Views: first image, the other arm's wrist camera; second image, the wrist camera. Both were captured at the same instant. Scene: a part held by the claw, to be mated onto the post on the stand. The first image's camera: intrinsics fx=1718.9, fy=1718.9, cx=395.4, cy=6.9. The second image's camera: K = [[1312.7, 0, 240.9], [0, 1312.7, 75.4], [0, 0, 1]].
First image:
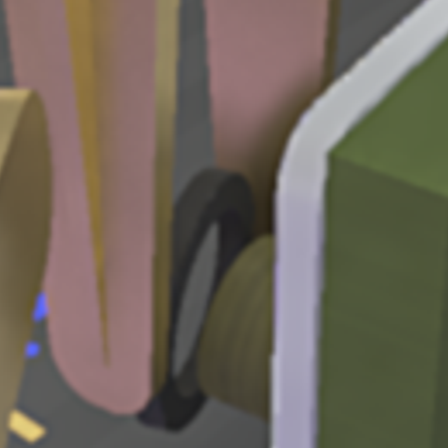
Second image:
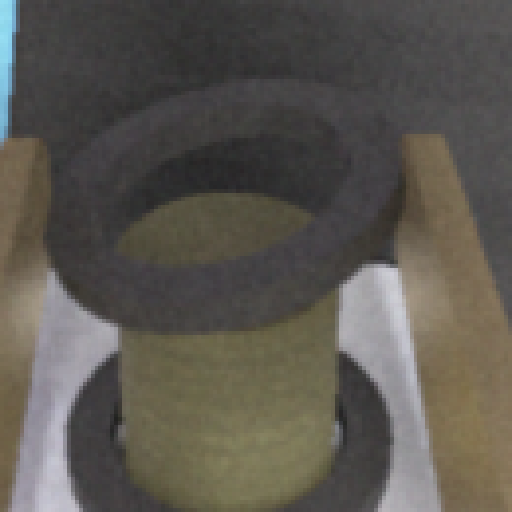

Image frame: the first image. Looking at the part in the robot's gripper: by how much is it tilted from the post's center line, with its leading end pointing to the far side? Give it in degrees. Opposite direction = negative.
10

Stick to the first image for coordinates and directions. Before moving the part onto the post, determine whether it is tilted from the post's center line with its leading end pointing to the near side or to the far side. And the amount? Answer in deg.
Far side, 10°

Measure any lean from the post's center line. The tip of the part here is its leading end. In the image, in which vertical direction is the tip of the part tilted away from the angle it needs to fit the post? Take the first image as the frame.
Up

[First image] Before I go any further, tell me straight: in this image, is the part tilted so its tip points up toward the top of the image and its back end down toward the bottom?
Yes

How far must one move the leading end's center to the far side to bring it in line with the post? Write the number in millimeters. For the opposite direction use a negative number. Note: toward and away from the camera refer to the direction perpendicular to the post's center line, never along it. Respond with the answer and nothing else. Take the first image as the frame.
-0.1

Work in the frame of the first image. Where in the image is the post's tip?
[245, 316]

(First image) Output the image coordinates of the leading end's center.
[210, 302]

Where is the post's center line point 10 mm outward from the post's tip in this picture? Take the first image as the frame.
[188, 292]

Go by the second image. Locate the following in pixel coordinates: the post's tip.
[228, 257]

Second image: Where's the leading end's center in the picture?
[228, 211]

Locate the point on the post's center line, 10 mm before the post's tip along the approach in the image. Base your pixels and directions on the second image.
[227, 180]

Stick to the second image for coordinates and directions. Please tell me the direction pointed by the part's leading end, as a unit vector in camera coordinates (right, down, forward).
[0.22, 0.84, 0.50]

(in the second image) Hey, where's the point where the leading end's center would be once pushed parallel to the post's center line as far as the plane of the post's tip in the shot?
[228, 256]

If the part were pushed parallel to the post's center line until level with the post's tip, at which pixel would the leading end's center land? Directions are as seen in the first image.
[245, 316]
